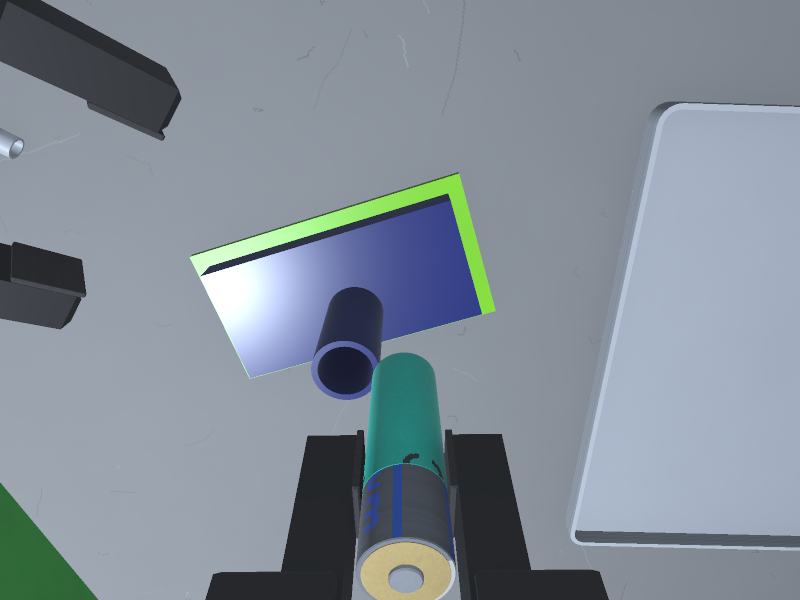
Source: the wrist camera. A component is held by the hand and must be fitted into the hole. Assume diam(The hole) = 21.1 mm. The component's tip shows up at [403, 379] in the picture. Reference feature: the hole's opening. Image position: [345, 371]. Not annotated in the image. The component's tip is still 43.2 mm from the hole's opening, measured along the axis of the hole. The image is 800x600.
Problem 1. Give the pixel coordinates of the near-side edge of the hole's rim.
[347, 346]
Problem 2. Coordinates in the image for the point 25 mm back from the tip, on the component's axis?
[404, 434]
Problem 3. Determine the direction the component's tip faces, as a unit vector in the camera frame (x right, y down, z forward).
[0.00, -0.41, 0.91]
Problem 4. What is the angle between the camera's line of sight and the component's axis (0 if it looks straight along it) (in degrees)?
33
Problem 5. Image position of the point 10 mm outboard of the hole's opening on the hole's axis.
[342, 385]
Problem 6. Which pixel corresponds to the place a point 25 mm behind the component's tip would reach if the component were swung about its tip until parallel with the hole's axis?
[404, 433]
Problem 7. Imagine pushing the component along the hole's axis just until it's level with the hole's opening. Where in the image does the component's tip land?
[403, 315]
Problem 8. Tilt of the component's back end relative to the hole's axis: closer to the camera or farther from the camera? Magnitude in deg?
1° farther
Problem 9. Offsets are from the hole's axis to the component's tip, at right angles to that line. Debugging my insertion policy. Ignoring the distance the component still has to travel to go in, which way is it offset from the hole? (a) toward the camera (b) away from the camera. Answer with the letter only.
a
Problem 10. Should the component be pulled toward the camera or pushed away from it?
pushed
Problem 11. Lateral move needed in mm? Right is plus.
-19.4 mm
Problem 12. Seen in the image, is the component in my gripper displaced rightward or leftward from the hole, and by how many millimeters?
Rightward, 19.4 mm
